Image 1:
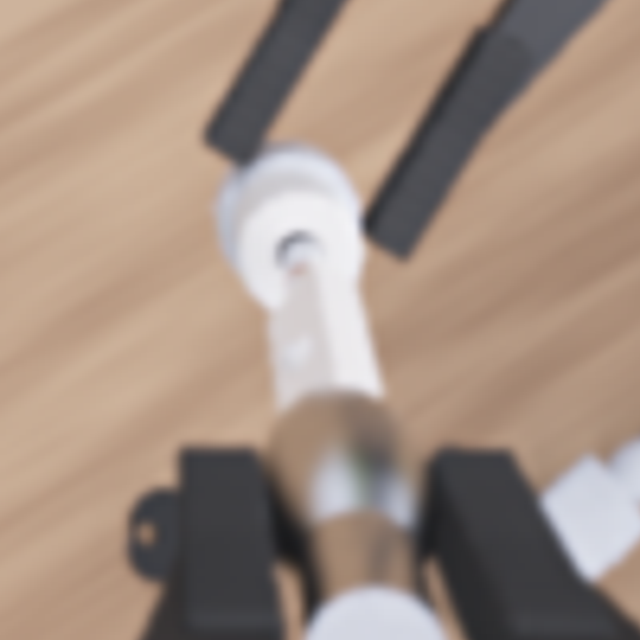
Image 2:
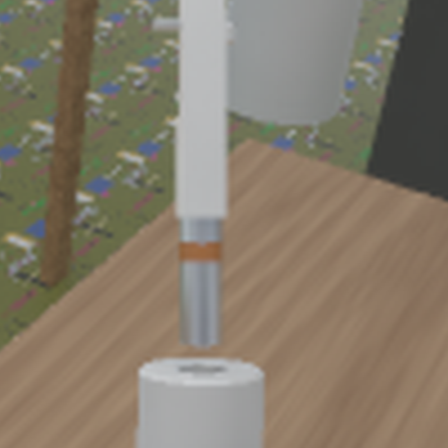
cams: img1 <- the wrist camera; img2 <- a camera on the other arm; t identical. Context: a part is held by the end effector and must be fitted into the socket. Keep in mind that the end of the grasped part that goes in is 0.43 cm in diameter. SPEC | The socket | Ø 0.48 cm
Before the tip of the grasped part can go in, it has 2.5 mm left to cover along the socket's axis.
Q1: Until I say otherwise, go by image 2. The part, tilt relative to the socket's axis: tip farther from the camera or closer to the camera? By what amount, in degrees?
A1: 3° closer
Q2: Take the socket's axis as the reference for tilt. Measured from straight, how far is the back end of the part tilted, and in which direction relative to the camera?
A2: 3°, away from the camera
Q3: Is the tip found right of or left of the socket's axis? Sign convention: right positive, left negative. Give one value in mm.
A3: 0.0
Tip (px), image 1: (303,259)
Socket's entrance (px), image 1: (299,255)
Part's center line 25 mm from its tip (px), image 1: (318,346)
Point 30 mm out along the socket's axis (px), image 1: (328,341)
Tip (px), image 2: (200,343)
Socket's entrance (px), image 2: (200,368)
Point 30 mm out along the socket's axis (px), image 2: (204,65)
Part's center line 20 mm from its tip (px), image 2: (201,142)
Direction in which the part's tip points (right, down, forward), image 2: [0.00, 1.00, 0.02]
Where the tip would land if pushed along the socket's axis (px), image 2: (200,368)
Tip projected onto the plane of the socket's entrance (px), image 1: (301,253)
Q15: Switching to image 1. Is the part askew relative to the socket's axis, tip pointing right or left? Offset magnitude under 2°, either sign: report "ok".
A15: ok
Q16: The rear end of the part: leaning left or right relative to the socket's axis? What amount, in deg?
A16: 2° left
